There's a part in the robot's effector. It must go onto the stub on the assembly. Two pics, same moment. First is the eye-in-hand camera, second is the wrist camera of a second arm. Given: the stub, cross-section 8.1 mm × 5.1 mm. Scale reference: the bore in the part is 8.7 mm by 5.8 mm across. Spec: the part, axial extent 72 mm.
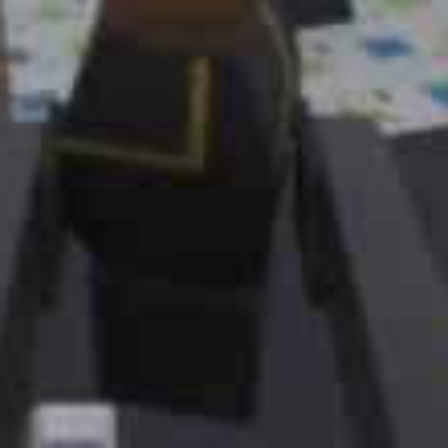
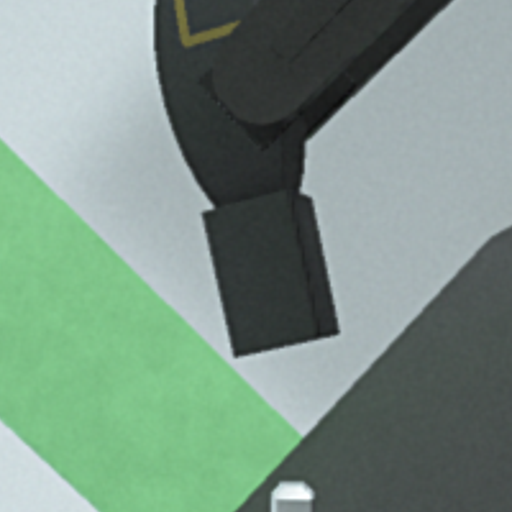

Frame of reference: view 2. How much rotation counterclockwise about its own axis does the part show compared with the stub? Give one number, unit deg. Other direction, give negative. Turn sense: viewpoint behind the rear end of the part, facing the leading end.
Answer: -12.5
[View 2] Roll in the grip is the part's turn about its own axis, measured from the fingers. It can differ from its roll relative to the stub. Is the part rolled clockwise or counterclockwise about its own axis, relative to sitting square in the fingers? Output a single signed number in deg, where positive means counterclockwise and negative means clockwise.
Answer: -12.5
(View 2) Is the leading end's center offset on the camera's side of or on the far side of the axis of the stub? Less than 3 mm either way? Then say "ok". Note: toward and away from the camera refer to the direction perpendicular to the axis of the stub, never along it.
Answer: far side
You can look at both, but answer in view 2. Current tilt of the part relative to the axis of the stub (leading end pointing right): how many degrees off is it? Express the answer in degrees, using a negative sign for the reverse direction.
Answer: 12.2
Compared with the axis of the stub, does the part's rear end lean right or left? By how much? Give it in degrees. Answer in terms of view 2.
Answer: 12.2° left
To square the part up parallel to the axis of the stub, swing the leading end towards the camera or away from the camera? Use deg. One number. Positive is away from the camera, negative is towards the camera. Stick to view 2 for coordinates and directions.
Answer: 0.1
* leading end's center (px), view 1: (185,358)
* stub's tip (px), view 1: (72,426)
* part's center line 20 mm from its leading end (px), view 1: (183,228)
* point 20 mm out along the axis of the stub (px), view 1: (60,353)
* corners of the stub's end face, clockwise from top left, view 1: (40,409), (104,408), (104,443), (39,444)
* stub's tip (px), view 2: (293,485)
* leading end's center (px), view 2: (288,346)
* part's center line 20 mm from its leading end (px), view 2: (255,191)
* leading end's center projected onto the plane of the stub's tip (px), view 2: (289,474)
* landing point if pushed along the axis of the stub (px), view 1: (186,419)
